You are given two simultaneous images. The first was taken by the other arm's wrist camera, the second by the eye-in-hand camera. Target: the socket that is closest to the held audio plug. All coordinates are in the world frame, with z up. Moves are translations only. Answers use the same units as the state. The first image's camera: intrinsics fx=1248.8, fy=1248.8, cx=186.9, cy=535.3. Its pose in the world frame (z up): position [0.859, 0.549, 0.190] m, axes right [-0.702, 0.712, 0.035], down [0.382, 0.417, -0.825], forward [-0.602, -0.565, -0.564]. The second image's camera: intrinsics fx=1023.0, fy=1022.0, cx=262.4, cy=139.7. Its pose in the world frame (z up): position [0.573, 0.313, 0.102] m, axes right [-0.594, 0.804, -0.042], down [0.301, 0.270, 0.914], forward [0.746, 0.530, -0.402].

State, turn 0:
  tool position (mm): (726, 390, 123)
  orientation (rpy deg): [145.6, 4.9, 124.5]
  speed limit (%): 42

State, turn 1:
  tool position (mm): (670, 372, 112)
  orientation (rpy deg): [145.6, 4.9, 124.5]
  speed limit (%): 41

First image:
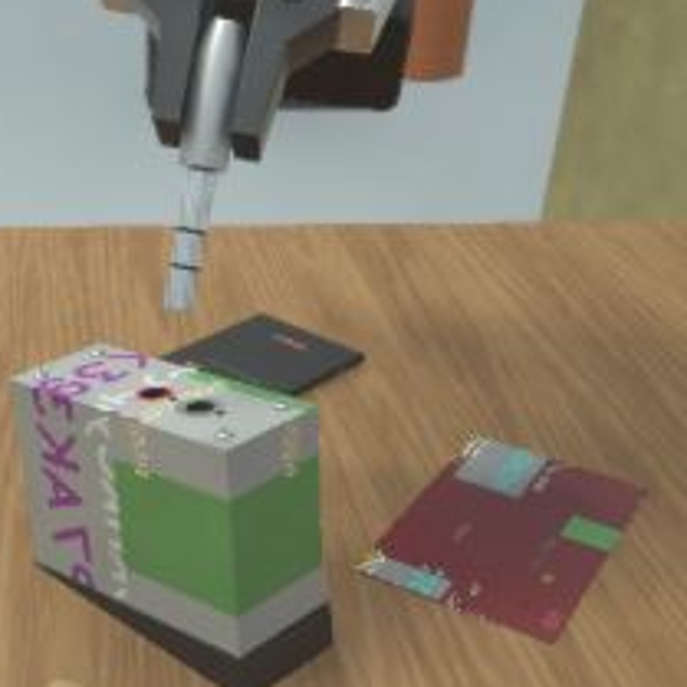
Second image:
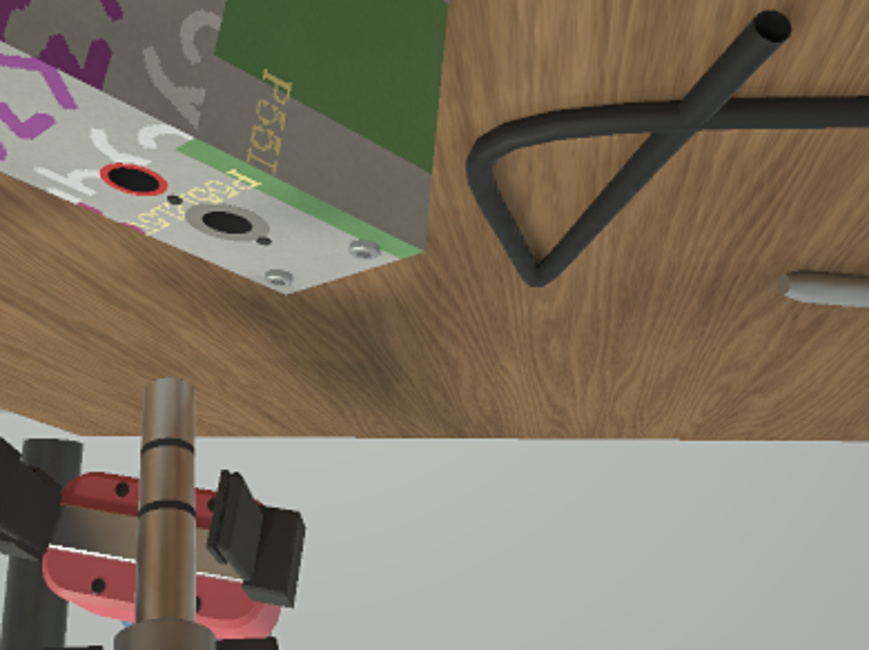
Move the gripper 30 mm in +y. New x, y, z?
(670, 402, 112)

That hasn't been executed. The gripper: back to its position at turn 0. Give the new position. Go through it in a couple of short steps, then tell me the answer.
Now at (670, 372, 112)
Move by (56, 18, 11)
x: 670 + 56 = 726
y: 372 + 18 = 390
z: 112 + 11 = 123
So: (726, 390, 123)

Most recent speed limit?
41%
